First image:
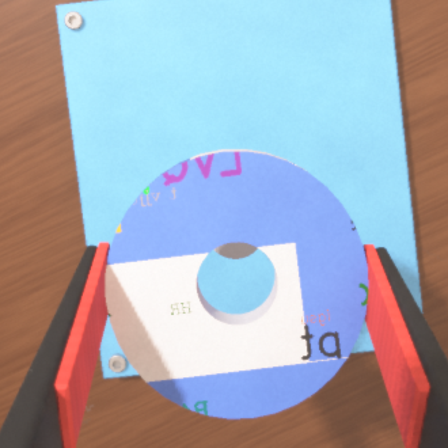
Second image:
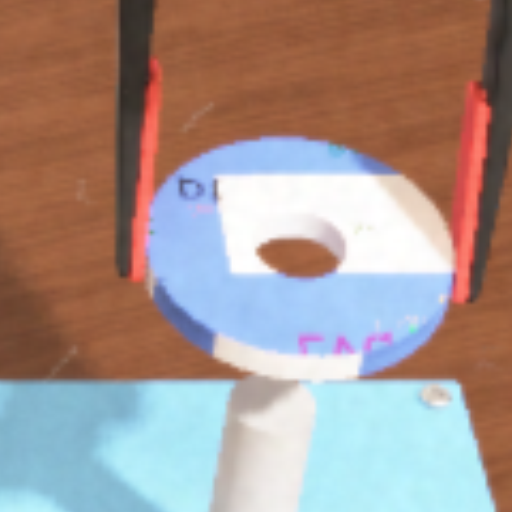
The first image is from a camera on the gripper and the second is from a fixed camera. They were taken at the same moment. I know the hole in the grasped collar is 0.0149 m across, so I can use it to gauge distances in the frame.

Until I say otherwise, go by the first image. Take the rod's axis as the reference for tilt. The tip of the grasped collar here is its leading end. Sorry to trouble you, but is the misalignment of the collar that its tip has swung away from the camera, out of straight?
Yes
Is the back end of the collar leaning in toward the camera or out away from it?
toward
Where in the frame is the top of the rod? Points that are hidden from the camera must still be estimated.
(235, 230)
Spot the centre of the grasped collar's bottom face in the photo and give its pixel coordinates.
(236, 274)
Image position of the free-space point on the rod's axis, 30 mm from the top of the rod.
(235, 279)
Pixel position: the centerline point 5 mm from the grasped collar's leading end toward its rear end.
(236, 282)
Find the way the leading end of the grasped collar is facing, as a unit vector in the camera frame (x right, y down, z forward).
[0.00, 0.05, 1.00]
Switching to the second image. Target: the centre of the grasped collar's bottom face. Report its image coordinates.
(295, 269)
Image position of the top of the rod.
(272, 403)
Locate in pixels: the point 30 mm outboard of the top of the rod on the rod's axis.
(298, 257)
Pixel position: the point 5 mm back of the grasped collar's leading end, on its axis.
(299, 246)
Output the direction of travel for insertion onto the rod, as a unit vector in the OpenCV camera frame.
[-0.11, 0.77, 0.63]
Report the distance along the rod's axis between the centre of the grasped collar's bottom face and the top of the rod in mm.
27.4 mm
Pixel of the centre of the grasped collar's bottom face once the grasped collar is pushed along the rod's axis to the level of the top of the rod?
(271, 402)
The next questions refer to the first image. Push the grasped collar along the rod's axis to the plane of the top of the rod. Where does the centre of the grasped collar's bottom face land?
(235, 230)
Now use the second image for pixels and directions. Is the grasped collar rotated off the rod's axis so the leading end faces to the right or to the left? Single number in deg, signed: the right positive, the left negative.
1
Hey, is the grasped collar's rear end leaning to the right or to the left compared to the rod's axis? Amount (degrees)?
1° left
